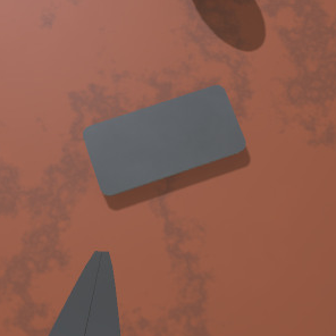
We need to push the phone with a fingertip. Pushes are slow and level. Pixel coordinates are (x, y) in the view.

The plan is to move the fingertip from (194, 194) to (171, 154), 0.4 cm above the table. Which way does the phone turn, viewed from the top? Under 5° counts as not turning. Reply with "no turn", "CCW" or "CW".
no turn
